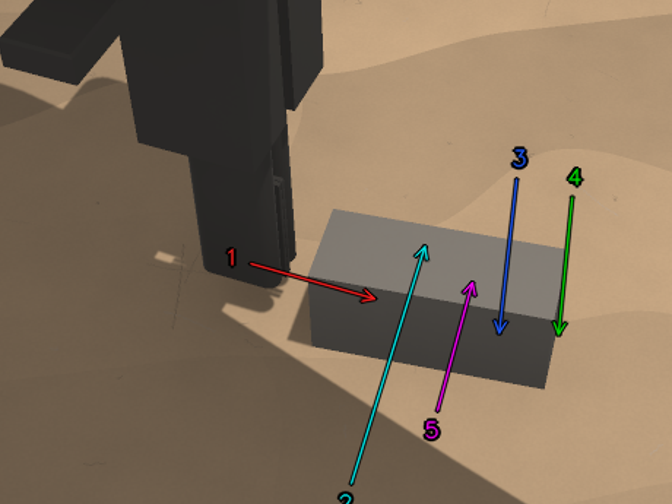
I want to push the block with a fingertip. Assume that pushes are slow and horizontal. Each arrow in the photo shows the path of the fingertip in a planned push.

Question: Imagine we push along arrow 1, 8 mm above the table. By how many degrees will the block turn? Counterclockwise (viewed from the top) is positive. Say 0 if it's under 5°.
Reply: 0
